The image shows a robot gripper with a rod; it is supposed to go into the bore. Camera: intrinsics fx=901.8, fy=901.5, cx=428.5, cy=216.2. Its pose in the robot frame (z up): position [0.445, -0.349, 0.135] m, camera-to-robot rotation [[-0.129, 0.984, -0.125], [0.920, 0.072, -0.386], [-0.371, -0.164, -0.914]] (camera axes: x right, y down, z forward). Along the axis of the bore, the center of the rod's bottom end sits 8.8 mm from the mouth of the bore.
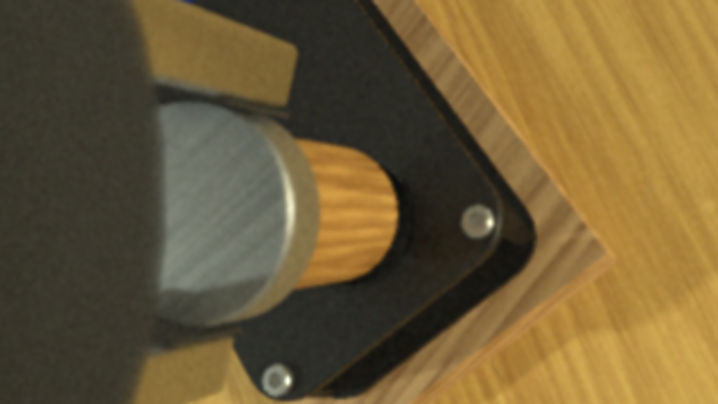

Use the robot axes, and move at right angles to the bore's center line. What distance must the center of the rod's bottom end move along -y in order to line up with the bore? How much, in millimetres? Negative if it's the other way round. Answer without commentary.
+2
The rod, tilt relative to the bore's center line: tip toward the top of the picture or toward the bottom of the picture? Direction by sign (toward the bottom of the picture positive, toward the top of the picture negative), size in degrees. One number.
-8
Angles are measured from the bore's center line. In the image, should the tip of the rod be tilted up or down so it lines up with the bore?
down
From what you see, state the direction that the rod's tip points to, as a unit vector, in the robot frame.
[-0.16, -0.08, -0.98]
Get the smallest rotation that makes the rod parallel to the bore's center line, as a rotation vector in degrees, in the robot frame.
[5, -9, 0]
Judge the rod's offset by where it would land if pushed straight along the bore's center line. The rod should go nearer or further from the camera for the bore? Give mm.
Further, 2 mm.
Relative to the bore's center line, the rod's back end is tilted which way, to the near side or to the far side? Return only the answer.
near side
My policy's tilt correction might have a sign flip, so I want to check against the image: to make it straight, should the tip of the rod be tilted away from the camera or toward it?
The tip should be tilted toward the camera.
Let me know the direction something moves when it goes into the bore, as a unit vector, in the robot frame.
[0.00, 0.00, -1.00]
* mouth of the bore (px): [350, 221]
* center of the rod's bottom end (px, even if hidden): [338, 213]
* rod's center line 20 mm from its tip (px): [286, 213]
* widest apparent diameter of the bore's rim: 127 px
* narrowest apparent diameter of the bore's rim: 112 px
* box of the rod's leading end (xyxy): [289, 159, 389, 268]
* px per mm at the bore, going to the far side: 4.8
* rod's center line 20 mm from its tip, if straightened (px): [279, 192]
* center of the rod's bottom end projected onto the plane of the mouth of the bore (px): [361, 221]
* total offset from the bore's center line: 2 mm
